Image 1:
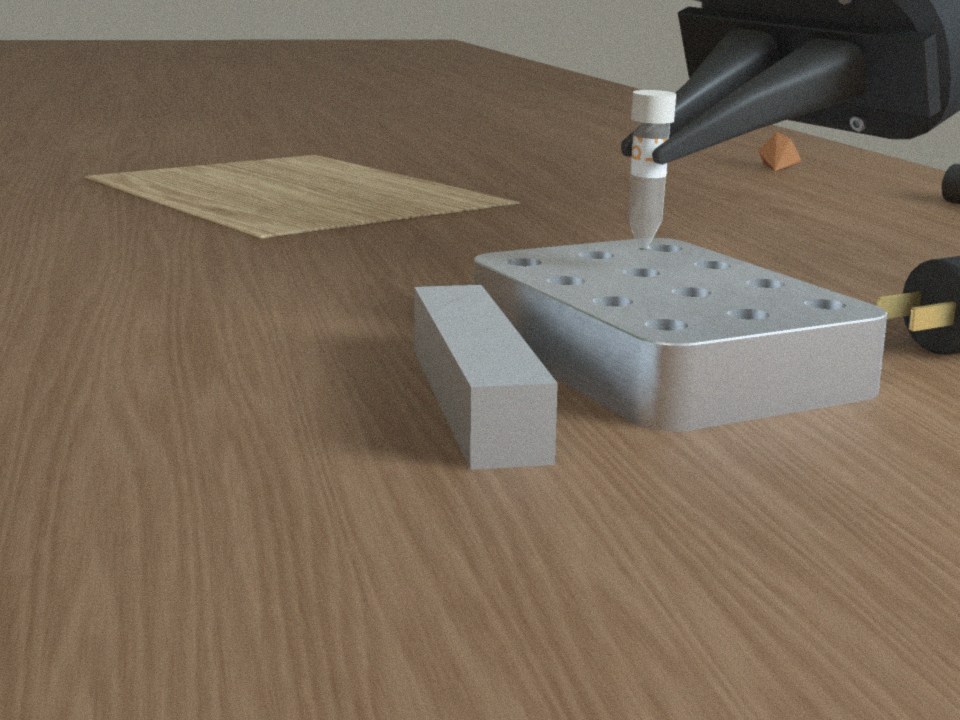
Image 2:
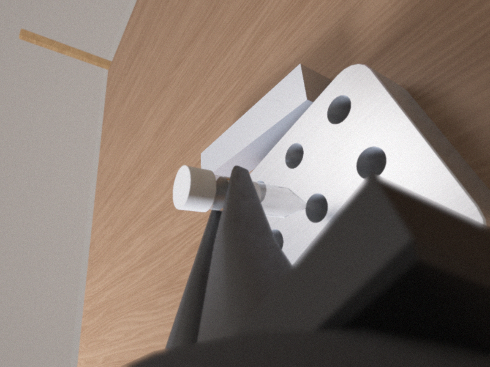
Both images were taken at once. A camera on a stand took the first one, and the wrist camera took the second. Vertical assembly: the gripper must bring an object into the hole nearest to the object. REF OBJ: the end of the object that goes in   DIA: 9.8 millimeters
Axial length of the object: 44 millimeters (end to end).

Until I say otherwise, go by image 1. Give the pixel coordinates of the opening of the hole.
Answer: (641, 272)

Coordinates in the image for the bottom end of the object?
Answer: (642, 249)

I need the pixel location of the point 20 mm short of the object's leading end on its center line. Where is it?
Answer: (647, 179)

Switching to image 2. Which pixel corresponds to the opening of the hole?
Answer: (316, 207)

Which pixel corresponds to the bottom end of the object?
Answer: (304, 205)

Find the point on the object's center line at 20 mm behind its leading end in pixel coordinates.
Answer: (255, 198)

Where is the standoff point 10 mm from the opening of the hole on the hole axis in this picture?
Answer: (295, 204)

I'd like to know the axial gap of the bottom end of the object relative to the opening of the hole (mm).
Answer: 7

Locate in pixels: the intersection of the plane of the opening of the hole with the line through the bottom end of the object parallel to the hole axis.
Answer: (318, 208)

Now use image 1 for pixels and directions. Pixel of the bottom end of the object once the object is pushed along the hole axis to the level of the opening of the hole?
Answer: (641, 271)

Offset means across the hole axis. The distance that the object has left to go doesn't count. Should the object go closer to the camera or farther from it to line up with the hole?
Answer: Closer

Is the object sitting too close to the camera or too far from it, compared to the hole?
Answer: Too far

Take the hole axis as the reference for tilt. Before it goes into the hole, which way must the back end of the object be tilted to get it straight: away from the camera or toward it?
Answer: The back end must be tilted 2° away from the camera.

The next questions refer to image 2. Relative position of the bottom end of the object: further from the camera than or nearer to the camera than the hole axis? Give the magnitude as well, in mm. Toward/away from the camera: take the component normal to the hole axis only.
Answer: 1 mm nearer
